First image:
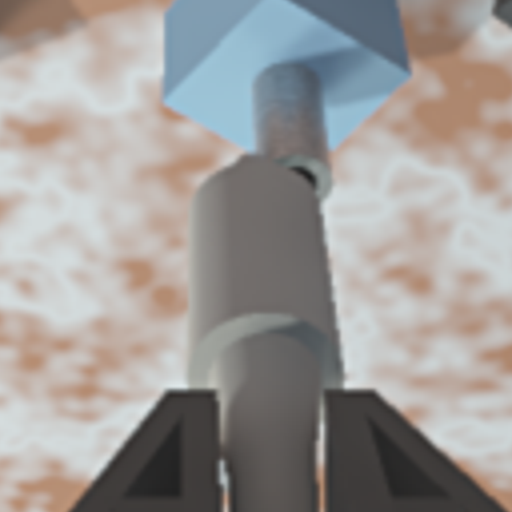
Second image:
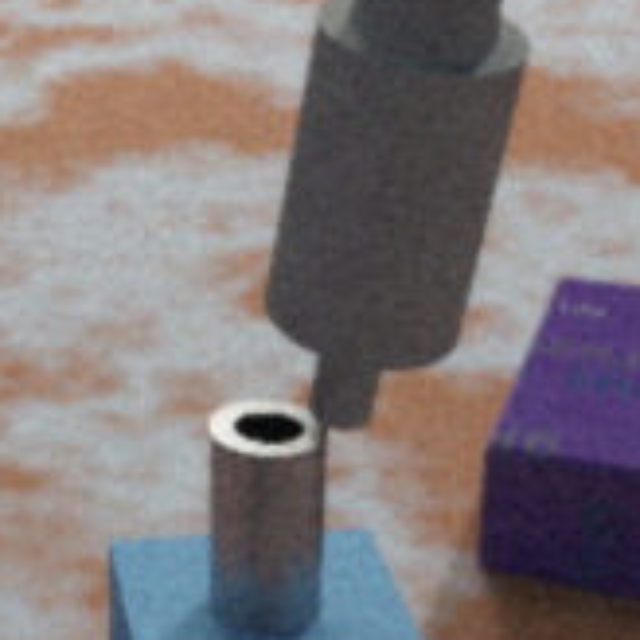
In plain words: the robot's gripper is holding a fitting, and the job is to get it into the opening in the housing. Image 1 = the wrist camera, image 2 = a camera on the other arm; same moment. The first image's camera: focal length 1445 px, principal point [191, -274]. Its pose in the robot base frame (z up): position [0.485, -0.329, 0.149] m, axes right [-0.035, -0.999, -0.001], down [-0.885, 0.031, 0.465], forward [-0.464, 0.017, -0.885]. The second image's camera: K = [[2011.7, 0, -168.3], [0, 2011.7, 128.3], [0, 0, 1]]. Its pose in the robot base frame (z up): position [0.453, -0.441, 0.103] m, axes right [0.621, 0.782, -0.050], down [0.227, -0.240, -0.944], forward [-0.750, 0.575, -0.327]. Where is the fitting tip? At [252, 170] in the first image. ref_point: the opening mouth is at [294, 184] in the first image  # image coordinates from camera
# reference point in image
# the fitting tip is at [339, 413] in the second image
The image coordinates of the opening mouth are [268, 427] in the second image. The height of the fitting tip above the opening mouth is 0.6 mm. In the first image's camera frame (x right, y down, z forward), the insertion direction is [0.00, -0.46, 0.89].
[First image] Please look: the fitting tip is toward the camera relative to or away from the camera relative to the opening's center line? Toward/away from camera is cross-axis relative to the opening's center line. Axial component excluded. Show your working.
The first image: leading end at [252, 170], opening at [294, 184]
The second image: leading end at [339, 413], opening at [268, 427]
Let g be the gap along the axis, d the offset away from the first image's camera, and s the offset to the right in the first image
s ≈ -4.5 mm
In the first image it looks -1.7 mm out along the axis: 0.71 g + 0.7 d + 0.01 s = -1.7
In the second image it looks 5.1 mm across the axis (right is positive): -0.8 d - 0.6 s = 5.1
Solving: g = 0.6 mm, d = -3.0 mm
So: toward

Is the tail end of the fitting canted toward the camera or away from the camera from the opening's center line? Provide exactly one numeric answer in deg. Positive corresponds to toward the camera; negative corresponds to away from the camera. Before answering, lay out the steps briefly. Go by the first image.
If it were straight, the fitting would be seen about 45° from end-on
It's seen about 34° from end-on
Its tail end leans 45 - 34 = 11° toward the camera, so its leading end points away from the camera
So: 11

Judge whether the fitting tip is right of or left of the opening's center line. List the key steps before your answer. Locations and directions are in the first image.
Leading end at [252, 170], opening at [294, 184]
Gap along the axis ≈ 0.6 mm
Pushed straight in, it lands at [252, 166]
Its miss has a component of 41.2 px left
Scale that way ≈ 9.2 px/mm
Offset = 41.2 / 9.2 = 4.5 mm
So: left

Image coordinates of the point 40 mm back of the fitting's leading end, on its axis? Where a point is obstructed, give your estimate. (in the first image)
[270, 456]

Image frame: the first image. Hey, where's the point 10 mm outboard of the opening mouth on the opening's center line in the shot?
[300, 256]

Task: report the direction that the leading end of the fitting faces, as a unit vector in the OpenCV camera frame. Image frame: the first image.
[0.00, -0.29, 0.96]

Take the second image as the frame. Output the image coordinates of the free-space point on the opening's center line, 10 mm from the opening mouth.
[271, 303]

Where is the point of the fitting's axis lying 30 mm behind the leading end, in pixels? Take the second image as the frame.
[419, 46]

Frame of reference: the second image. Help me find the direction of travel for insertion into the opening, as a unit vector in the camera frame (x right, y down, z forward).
[0.05, 0.94, 0.33]

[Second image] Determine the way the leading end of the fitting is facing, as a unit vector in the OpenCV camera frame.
[-0.06, 0.88, 0.46]

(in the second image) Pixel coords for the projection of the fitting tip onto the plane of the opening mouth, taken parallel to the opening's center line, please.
[339, 420]

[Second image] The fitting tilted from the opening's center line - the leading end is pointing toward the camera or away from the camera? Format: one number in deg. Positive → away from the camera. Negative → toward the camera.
7
